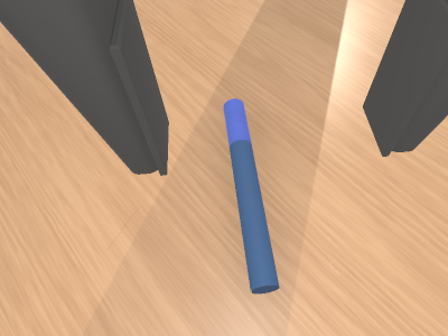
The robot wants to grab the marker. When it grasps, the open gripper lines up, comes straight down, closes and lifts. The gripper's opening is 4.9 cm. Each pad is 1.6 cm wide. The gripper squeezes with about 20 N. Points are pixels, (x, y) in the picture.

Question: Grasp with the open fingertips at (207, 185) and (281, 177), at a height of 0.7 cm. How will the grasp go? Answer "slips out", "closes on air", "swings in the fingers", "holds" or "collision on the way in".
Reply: holds
